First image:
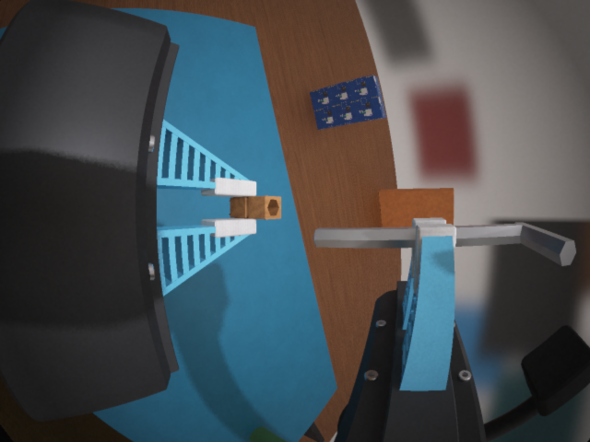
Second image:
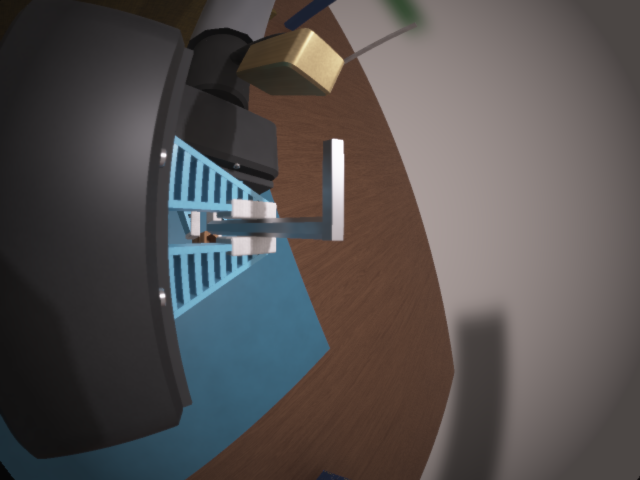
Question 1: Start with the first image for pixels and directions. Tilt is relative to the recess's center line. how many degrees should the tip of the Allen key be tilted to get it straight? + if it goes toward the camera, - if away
-10°

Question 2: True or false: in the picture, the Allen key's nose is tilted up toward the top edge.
False

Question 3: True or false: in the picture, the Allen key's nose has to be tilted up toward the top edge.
True

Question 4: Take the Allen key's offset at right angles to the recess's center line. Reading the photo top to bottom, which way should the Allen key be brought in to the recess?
Toward the top

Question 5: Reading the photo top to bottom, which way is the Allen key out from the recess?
Toward the bottom

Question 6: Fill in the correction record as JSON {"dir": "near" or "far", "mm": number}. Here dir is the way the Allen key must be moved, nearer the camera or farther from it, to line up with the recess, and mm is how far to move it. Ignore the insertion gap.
{"dir": "far", "mm": 2.1}
